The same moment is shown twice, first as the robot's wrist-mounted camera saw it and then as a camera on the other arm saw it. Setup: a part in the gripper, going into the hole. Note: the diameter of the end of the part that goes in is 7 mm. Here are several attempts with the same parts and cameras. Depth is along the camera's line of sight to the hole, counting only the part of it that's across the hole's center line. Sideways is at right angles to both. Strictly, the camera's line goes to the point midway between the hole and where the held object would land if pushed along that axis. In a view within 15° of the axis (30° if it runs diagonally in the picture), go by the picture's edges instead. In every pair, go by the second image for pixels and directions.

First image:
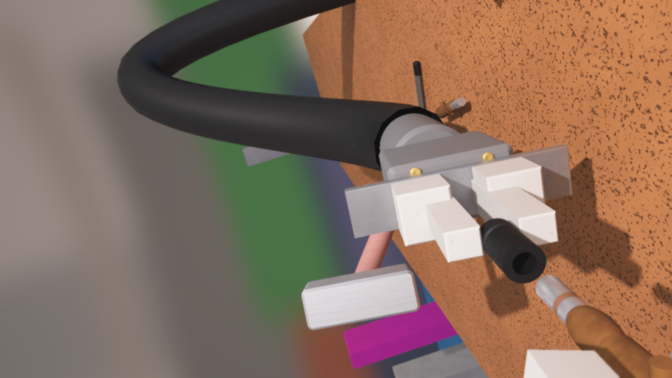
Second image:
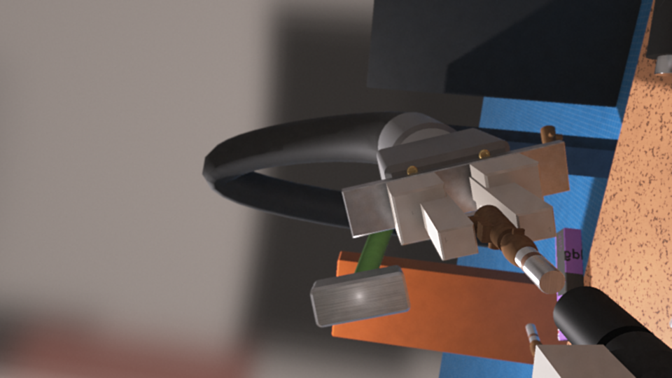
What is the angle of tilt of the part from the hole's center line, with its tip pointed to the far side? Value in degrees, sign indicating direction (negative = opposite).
0
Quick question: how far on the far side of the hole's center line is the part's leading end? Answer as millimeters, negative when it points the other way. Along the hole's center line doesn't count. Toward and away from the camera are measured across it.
0.0
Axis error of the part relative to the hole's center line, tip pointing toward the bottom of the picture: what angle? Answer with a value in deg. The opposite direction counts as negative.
0
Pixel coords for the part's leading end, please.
[552, 282]

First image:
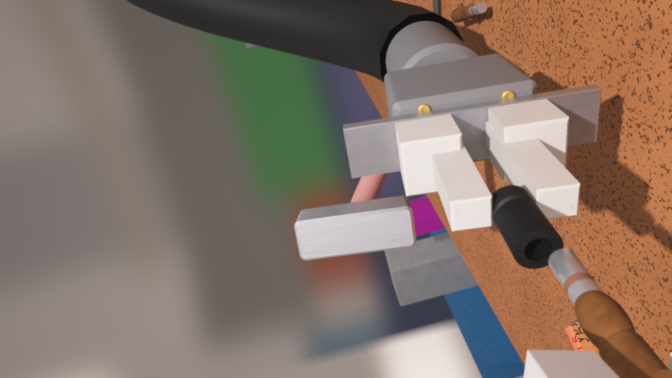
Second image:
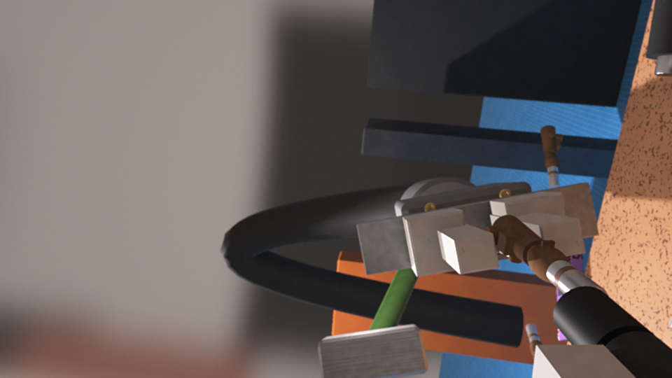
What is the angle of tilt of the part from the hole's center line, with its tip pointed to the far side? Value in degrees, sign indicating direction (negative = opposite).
0
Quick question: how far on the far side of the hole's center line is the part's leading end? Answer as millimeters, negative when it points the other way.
2.7
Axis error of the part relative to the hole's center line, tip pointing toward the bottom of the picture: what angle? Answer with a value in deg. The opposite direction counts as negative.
-2
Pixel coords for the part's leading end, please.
[594, 300]

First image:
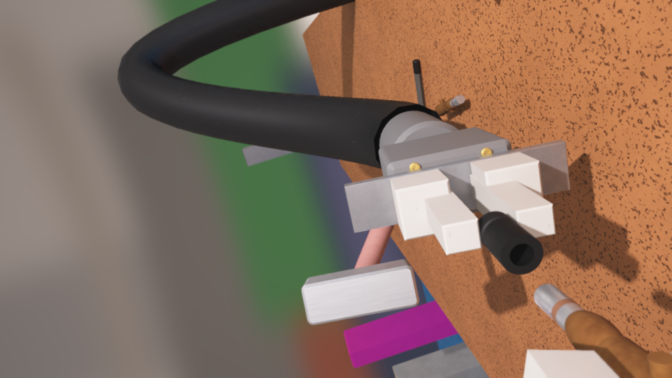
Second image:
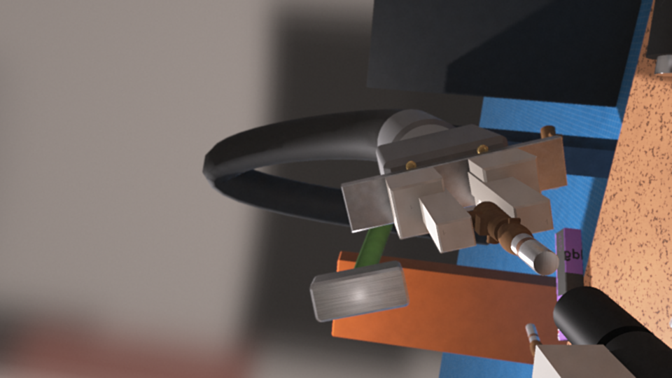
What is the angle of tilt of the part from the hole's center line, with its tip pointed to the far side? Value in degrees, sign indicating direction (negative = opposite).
-4
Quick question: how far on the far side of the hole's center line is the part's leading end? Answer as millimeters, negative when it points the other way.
-3.7
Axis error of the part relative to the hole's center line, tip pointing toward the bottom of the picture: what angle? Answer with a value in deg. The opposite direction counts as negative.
-2
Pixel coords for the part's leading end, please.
[546, 263]

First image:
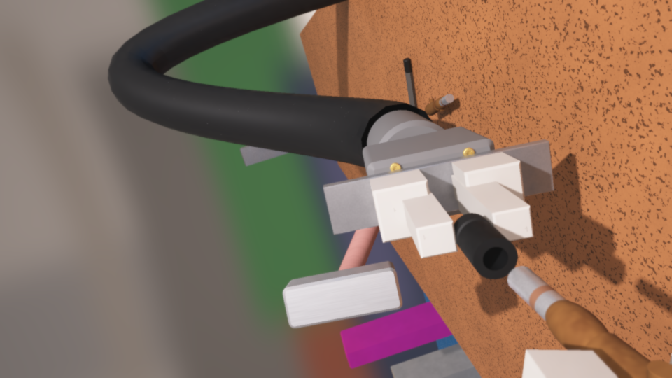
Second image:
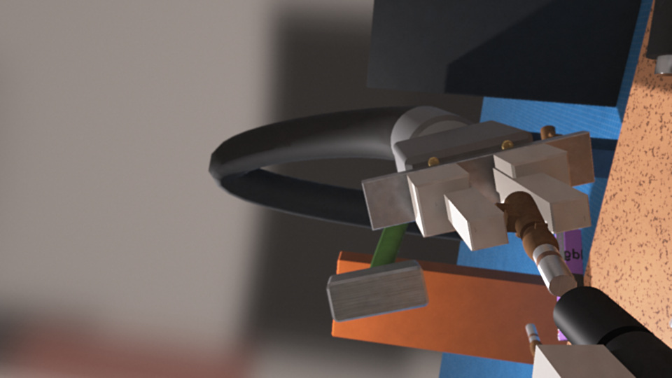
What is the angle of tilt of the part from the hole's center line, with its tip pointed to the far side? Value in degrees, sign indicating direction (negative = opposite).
-2
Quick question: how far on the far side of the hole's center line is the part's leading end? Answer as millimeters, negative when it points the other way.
1.2
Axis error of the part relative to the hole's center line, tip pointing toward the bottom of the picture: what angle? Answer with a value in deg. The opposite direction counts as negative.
11
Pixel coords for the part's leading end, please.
[562, 286]
